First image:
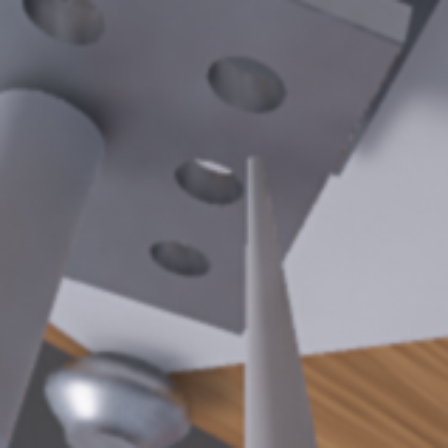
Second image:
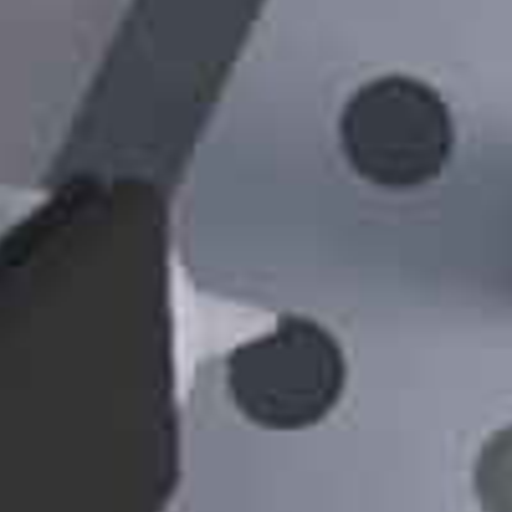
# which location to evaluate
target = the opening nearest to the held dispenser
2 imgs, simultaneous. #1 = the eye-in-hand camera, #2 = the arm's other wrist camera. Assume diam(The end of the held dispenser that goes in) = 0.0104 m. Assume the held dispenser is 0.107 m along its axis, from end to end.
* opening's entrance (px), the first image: (246, 85)
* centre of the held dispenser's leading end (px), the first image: (255, 160)
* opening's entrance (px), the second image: (286, 373)
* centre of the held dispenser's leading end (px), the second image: (266, 321)
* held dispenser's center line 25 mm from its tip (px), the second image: (190, 326)
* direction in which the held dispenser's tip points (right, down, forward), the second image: [0.00, -0.01, 1.00]
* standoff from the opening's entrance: 0.88 cm
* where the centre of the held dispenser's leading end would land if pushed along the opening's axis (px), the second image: (260, 322)
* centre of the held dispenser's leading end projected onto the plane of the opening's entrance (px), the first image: (269, 110)
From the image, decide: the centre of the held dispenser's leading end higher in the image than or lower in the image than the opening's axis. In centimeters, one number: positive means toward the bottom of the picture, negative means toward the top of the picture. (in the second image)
-0.48
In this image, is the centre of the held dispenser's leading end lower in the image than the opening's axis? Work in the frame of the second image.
no
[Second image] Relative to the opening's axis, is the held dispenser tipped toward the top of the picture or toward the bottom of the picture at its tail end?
down
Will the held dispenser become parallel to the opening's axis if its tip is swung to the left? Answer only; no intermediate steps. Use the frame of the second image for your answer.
yes
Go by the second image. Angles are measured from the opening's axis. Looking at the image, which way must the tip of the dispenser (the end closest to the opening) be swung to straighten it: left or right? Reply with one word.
left
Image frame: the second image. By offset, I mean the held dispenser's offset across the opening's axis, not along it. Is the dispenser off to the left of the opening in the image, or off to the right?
It's off to the left.
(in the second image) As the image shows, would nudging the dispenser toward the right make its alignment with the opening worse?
No
